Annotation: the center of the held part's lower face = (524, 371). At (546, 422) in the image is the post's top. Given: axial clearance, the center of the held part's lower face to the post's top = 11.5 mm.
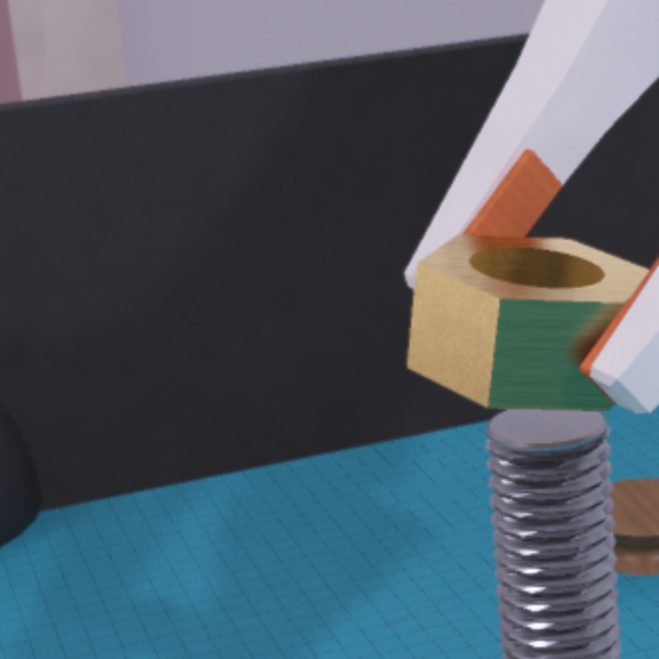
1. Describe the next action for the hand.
Tilt the held part's top 10° left, pivoting on its lower end. Move the held part 3.6 mm right and 3.4 mm farther from the camera. Then guide it straight on.
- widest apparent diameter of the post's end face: 114 px
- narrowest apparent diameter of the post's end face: 41 px
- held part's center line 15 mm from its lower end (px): (533, 295)
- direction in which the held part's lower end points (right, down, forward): [-0.09, 0.94, 0.32]
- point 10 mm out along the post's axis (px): (543, 372)
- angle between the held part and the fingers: 40°
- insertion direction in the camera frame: [0.08, 0.95, 0.30]
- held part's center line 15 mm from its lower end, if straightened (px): (519, 294)
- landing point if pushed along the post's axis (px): (528, 429)
